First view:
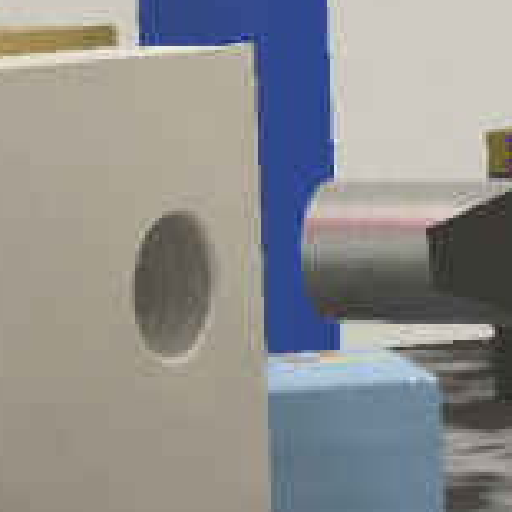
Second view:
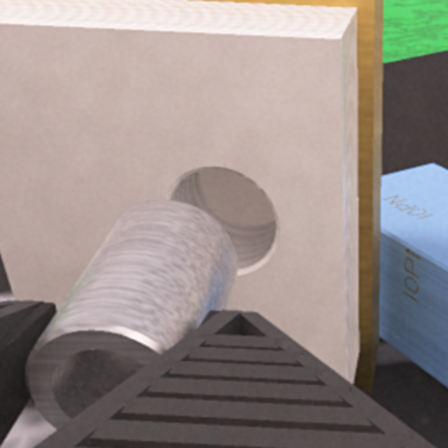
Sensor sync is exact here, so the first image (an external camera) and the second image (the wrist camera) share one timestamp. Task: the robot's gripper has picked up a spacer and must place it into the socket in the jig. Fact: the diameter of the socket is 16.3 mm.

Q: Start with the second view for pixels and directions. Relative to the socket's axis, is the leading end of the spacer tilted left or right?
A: Left

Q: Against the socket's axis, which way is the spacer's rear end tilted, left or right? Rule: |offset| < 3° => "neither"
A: Right

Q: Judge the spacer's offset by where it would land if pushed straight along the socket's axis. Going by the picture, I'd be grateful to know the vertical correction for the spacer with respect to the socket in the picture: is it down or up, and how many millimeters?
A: Down, 4.4 mm

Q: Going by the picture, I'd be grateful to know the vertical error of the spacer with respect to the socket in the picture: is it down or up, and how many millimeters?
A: Up, 4.4 mm

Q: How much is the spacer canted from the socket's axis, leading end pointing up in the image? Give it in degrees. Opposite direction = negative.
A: 1
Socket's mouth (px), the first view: (177, 287)
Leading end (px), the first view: (332, 250)
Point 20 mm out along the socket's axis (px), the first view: (330, 289)
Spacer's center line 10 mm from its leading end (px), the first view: (414, 251)
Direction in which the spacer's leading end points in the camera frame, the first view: [-0.94, 0.02, 0.34]
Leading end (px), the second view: (174, 259)
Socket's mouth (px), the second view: (221, 223)
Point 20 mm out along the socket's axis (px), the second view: (183, 287)
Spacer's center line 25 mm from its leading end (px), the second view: (118, 375)
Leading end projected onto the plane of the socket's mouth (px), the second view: (215, 195)
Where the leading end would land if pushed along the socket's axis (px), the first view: (174, 248)

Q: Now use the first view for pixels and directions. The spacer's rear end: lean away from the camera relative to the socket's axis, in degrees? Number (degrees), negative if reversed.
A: 4
